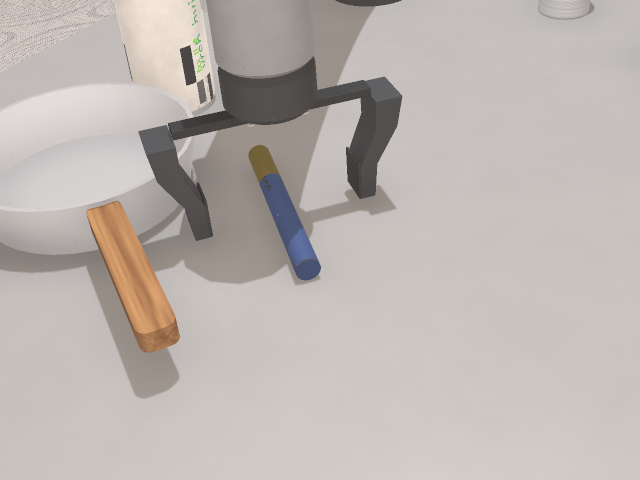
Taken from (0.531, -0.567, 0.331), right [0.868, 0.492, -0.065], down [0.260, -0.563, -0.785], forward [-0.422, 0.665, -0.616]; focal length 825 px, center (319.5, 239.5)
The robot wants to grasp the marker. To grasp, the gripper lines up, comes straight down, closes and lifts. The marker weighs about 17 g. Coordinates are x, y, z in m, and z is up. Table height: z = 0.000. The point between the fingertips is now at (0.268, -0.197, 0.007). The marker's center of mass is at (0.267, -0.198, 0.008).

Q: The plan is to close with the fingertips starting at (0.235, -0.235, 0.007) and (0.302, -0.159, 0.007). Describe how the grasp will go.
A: It's held firmly, and lifts cleanly.
